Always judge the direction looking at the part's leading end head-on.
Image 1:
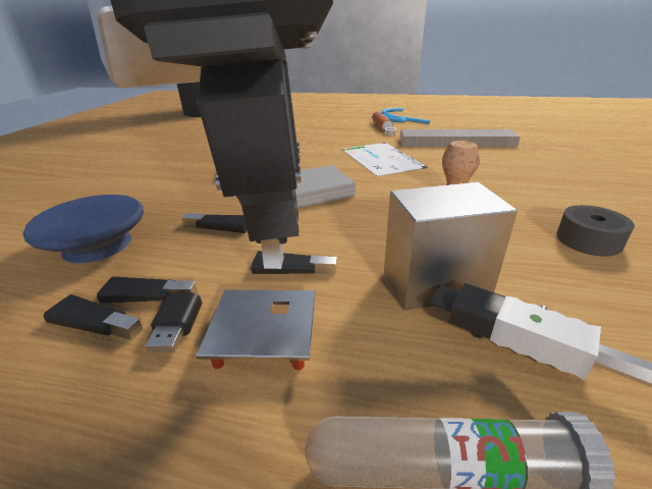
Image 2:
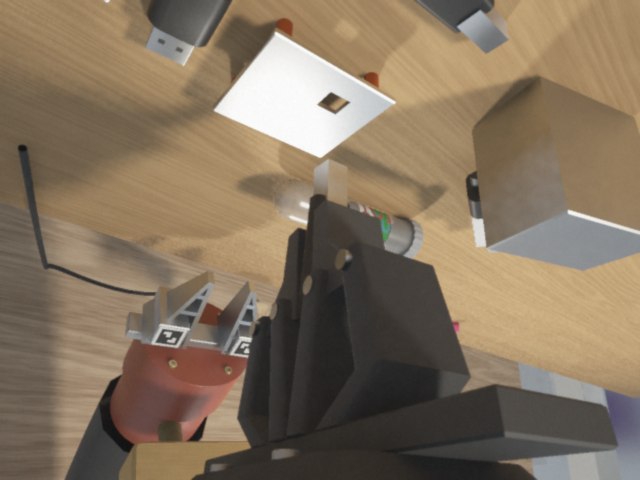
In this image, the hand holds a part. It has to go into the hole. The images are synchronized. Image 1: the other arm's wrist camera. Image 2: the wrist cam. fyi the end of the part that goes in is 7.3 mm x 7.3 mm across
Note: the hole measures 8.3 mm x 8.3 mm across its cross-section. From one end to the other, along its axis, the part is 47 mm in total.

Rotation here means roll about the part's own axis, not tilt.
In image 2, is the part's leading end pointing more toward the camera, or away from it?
away
